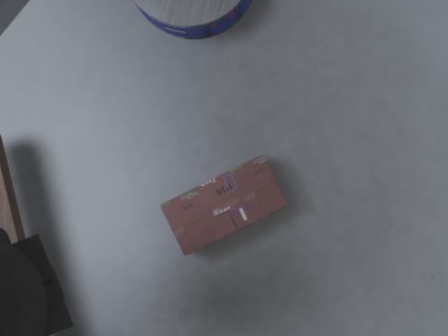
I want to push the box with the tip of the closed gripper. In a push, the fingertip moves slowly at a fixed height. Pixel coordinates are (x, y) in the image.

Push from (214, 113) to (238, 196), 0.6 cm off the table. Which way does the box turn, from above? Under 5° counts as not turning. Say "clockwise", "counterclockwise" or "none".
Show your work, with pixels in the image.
In the image, it goes mostly down.
The center of mass is at (225, 205).
The push's line passes right of the center of mass.
Pushing down, right of the center of mass, turns it clockwise.
Answer: clockwise
